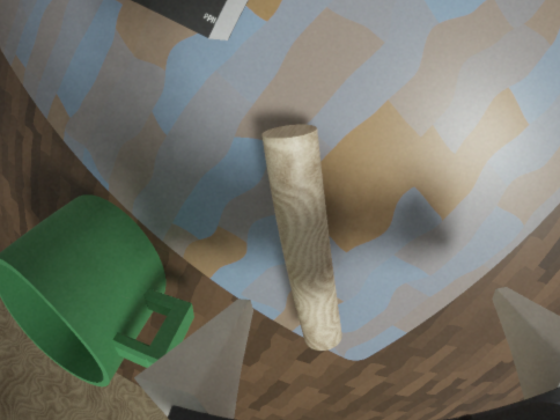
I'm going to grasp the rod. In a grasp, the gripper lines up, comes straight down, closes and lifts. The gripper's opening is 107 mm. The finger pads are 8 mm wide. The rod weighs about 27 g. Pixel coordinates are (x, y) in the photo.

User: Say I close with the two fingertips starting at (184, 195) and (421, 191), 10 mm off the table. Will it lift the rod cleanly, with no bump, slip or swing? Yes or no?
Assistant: Yes
